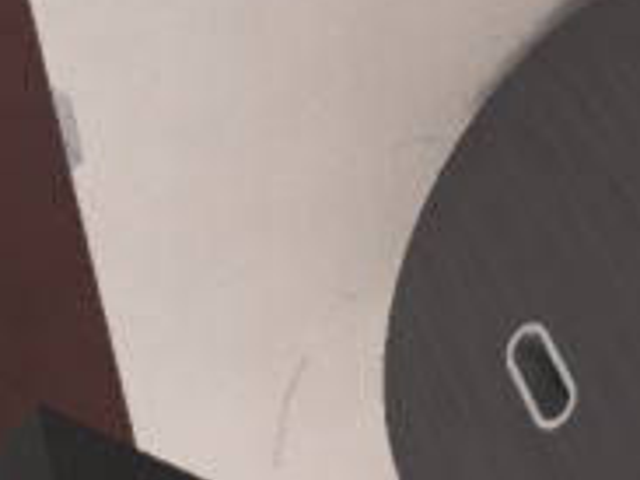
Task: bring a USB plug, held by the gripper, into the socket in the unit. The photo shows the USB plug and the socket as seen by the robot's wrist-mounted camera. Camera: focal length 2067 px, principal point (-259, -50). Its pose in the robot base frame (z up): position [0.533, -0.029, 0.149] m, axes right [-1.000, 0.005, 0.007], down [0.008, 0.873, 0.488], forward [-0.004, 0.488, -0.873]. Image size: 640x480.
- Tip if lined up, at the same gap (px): (67, 138)

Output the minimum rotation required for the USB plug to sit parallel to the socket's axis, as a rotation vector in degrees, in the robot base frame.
[0, 0, 6]
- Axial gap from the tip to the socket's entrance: 43.0 mm
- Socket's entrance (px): (540, 375)

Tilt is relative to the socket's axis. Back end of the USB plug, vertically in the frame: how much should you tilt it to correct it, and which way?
5°, down

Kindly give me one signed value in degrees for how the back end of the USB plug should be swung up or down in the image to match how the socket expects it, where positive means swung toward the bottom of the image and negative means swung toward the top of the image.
+5°
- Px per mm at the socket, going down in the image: 13.4
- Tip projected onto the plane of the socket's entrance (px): (540, 373)

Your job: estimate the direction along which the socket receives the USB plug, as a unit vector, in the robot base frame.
[-0.86, 0.51, 0.00]

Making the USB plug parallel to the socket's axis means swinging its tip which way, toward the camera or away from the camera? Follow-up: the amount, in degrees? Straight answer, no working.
Toward, 2°
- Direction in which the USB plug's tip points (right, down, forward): [0.81, 0.51, 0.28]
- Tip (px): (67, 136)
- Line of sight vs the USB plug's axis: 63°

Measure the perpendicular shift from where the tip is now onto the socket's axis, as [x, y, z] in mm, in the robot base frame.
[0.0, 0.0, 0.1]
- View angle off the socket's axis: 52°

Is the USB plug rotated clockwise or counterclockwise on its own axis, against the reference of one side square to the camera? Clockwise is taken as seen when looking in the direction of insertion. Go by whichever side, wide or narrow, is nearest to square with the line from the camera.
Clockwise

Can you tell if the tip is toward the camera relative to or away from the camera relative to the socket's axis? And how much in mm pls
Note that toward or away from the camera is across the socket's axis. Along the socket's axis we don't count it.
Away, 0.1 mm
